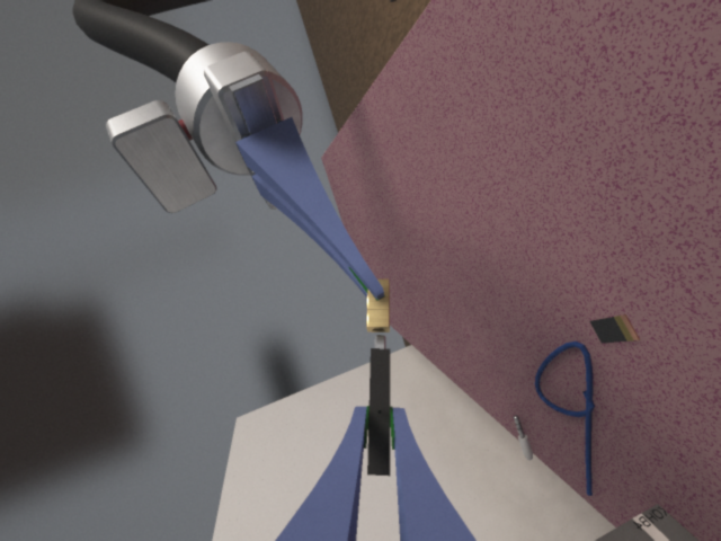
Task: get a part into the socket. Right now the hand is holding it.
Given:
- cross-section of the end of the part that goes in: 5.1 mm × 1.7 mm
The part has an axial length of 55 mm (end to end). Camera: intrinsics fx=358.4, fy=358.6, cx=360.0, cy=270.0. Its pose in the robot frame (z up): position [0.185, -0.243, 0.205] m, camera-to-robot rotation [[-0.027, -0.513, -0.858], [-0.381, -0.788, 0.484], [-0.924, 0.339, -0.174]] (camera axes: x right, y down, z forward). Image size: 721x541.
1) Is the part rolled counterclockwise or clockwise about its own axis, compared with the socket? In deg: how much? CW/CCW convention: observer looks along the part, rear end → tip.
Hard to tell from this view: probably between 43° clockwise and 3° counterclockwise. I'd look again from closer, or from another side.

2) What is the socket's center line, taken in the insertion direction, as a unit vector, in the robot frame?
[0.00, 0.91, -0.42]

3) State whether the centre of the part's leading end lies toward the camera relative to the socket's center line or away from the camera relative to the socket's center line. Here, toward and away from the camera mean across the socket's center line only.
away

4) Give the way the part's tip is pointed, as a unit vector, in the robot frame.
[0.00, 0.91, -0.42]

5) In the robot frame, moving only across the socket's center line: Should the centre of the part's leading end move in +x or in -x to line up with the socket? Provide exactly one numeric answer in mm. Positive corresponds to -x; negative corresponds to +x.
-5.4
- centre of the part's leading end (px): [380, 335]
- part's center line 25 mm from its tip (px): [379, 392]
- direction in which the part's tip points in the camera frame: [0.04, -0.86, 0.51]
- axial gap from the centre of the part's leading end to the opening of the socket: 0.7 mm
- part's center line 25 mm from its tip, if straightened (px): [379, 392]
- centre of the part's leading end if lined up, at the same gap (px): [378, 331]
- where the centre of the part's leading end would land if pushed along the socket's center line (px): [380, 334]
